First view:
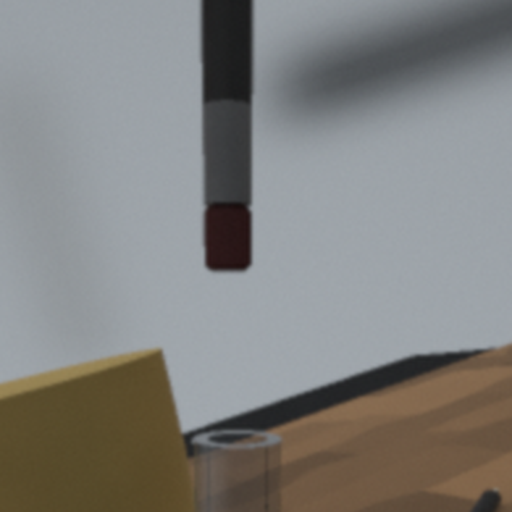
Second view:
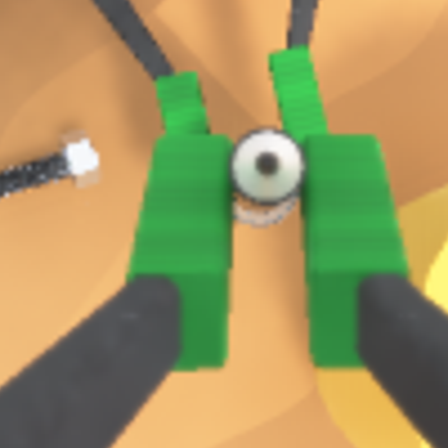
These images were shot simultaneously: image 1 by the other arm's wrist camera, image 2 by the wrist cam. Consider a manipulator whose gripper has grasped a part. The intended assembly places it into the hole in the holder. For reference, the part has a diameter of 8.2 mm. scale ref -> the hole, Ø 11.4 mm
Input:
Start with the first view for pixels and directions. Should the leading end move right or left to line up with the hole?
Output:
right

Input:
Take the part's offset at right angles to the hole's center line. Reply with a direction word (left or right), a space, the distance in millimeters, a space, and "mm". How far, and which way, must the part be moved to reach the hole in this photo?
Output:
right 1.7 mm

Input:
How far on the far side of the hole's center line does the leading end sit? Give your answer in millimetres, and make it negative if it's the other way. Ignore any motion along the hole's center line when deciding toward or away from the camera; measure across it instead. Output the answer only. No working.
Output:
0.4
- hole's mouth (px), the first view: (237, 438)
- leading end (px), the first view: (228, 270)
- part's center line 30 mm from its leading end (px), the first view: (227, 69)
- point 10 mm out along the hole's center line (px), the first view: (237, 383)
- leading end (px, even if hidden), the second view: (267, 182)
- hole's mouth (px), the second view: (258, 185)
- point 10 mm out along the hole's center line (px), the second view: (258, 184)
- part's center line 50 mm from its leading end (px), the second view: (267, 175)
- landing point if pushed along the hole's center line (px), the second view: (267, 185)
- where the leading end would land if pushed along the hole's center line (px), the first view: (228, 438)

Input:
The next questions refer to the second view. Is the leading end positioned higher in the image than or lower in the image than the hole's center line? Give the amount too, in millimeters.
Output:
0.0 mm
